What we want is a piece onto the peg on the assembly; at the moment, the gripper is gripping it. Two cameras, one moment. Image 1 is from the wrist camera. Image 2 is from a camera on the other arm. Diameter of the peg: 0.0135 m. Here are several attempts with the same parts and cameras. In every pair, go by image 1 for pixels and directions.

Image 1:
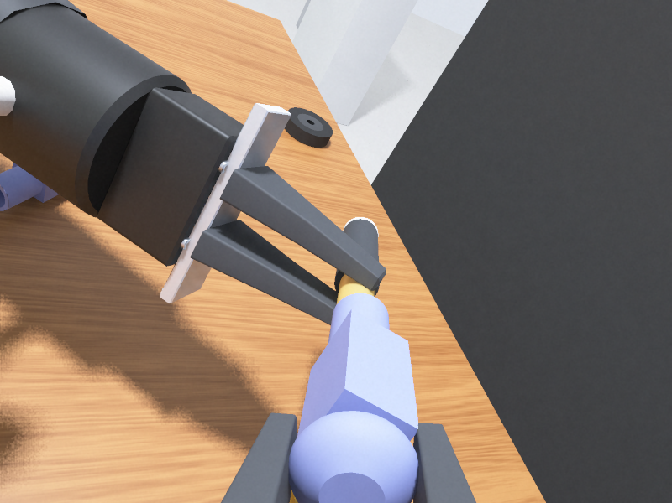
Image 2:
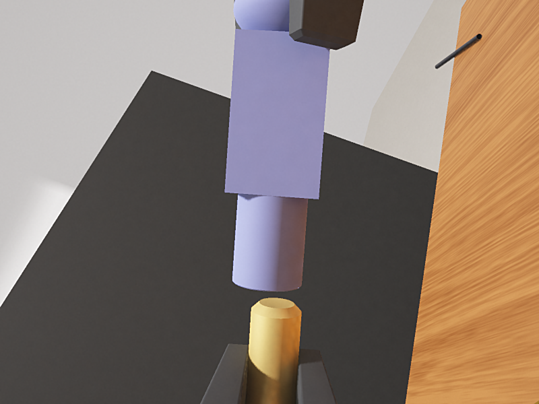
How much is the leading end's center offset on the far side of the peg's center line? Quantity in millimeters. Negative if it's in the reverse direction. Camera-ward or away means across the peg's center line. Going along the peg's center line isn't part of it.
-2.4
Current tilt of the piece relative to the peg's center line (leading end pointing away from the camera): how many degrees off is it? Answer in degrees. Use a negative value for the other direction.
0
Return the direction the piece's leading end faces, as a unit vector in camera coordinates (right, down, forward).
[0.07, -0.32, 0.95]

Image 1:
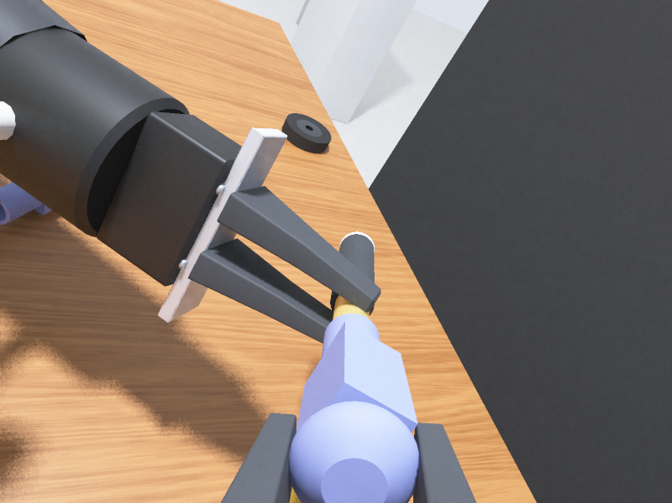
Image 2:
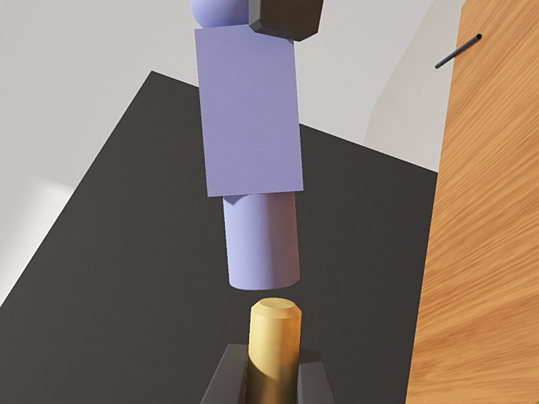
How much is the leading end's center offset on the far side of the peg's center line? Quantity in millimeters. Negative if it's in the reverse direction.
-3.5
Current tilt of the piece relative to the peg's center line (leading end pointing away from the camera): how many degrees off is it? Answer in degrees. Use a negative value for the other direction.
7
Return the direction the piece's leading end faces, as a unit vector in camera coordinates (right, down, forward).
[0.03, -0.19, 0.98]

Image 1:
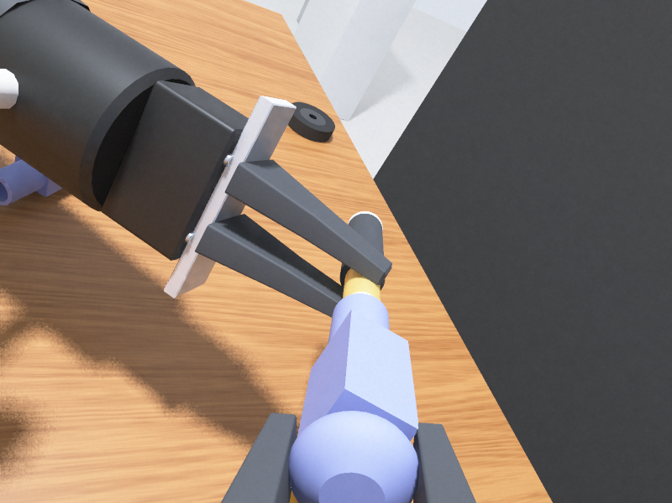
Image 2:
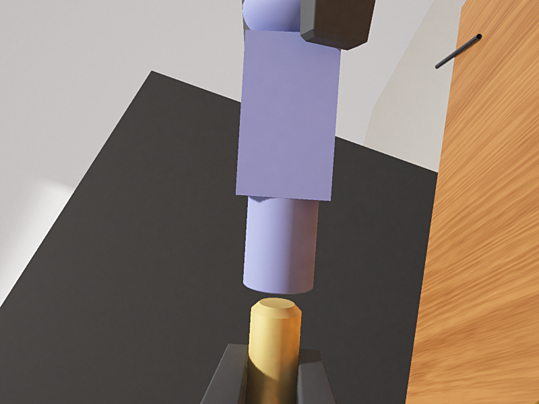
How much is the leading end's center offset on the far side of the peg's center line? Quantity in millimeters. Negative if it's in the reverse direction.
0.0
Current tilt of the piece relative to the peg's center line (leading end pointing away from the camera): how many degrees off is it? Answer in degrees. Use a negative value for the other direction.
0
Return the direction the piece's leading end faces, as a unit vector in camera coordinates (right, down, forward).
[0.07, -0.32, 0.95]
